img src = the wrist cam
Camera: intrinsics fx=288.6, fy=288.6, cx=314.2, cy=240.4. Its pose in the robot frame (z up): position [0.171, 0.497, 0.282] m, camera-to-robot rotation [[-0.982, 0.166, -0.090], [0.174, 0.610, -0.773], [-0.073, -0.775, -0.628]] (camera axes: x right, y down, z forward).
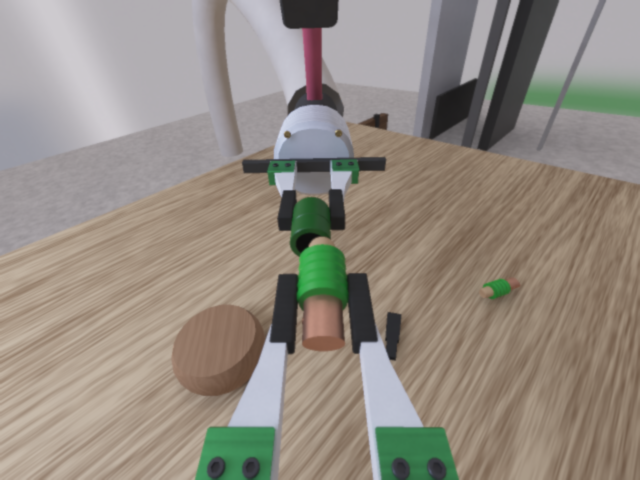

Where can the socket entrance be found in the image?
[310, 244]
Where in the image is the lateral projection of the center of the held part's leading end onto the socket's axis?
[310, 245]
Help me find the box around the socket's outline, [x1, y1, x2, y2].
[295, 233, 325, 255]
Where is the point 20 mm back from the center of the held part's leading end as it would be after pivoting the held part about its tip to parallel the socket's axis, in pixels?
[322, 277]
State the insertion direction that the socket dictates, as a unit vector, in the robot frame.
[-0.19, -0.98, -0.02]
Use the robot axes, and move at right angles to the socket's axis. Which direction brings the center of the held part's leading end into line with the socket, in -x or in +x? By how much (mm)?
+x, 5.1 mm
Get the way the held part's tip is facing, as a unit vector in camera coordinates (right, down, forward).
[0.01, -0.66, 0.75]
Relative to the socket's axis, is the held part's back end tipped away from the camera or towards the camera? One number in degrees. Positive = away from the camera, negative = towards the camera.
3
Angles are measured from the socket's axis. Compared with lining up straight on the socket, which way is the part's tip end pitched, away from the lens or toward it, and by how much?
Toward the lens, 3°
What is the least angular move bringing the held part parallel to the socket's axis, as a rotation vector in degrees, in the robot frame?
[3, -1, 0]
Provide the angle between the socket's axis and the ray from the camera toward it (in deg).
39°
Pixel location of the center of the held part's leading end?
[322, 245]
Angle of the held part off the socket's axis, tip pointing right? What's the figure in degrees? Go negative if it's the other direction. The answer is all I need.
0
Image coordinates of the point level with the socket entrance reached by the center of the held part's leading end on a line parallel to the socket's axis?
[322, 244]
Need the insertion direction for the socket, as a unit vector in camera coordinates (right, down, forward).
[0.01, -0.62, 0.79]
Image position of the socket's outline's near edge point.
[310, 232]
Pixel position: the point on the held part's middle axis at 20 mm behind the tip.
[322, 279]
